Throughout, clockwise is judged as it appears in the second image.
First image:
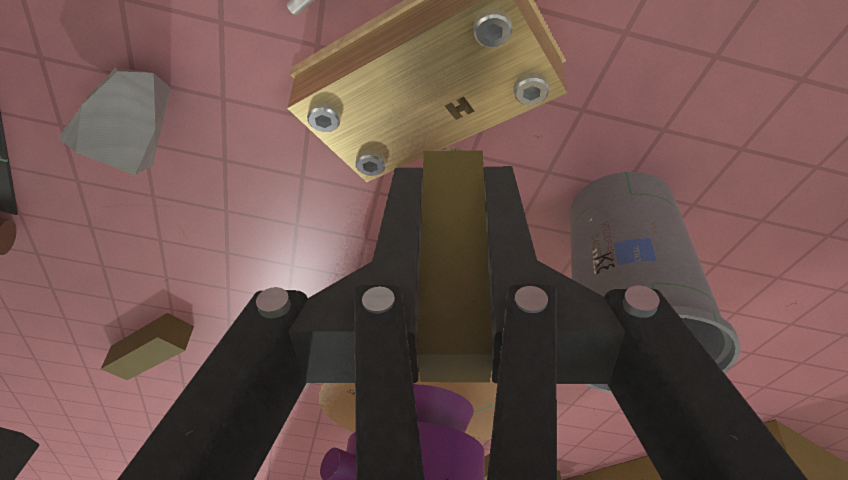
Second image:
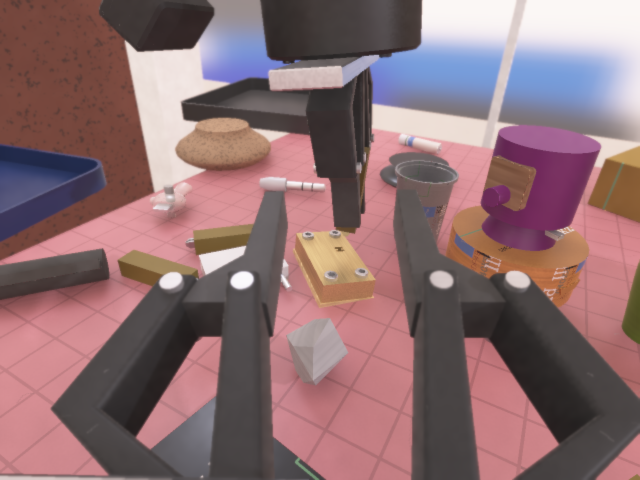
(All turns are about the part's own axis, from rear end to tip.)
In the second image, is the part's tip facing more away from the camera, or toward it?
away
